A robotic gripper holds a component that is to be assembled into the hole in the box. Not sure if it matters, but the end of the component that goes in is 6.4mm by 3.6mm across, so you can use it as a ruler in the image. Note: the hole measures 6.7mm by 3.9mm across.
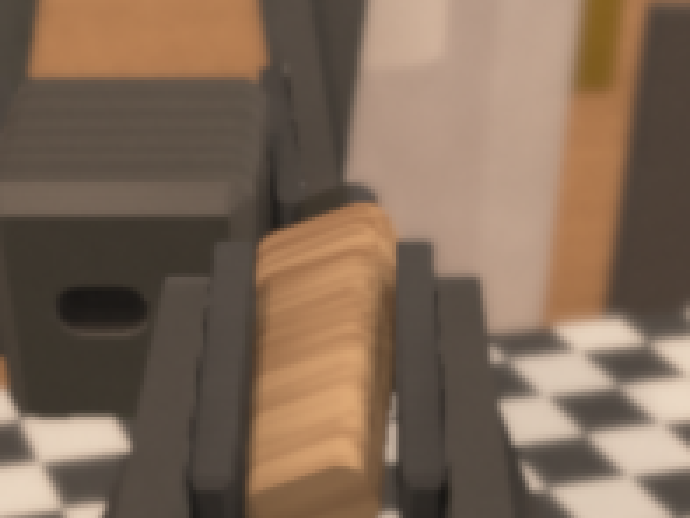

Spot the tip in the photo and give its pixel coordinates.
(335, 210)
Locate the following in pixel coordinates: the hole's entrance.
(101, 311)
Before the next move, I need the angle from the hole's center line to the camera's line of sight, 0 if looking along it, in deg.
34 degrees
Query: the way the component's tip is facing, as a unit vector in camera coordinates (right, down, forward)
[0.01, -0.57, 0.82]
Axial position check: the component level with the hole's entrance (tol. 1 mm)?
yes
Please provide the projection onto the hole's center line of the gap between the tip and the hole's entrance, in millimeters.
0.2 mm
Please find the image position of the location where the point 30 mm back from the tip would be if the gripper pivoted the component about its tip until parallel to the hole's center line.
(325, 482)
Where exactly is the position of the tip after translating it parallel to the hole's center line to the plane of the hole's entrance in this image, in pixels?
(335, 208)
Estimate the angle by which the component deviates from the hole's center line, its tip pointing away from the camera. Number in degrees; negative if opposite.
3
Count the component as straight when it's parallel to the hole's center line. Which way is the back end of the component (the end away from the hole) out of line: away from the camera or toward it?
Toward it
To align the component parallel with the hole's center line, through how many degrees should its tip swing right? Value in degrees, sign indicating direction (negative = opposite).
-1
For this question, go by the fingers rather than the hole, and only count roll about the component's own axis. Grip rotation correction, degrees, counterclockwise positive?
-22°
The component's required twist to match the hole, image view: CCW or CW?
CW
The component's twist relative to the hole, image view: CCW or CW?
CCW
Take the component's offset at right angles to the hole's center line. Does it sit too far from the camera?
No.
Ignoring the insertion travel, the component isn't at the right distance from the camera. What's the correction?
Move it farther from the camera.
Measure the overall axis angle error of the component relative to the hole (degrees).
3 degrees
